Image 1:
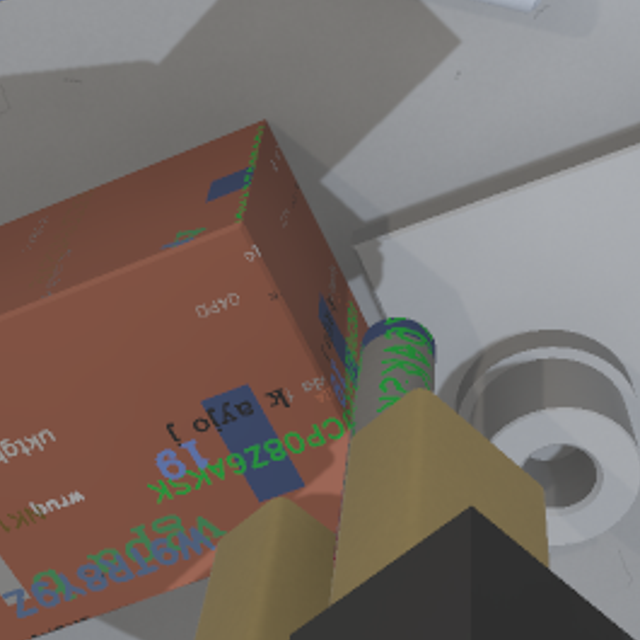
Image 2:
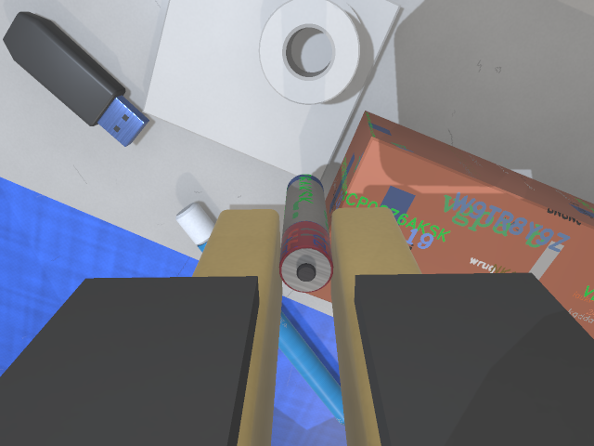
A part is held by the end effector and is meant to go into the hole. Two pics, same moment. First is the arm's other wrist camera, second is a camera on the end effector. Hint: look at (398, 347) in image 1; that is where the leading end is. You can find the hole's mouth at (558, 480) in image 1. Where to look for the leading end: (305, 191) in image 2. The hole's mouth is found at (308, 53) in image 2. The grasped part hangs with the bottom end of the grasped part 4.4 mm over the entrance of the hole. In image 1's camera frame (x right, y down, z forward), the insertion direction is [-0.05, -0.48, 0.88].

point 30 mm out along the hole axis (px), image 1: (585, 615)
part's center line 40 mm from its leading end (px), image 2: (306, 260)
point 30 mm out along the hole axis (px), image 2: (297, 62)
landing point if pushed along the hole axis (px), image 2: (306, 186)
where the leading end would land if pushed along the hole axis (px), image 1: (398, 331)
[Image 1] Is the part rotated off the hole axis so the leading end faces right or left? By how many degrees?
right, 4°
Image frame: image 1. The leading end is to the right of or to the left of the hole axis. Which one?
left
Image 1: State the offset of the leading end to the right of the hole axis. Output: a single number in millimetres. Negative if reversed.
-21.1
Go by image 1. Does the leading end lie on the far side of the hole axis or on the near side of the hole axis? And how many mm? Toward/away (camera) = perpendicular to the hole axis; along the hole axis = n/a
near side, 29.5 mm
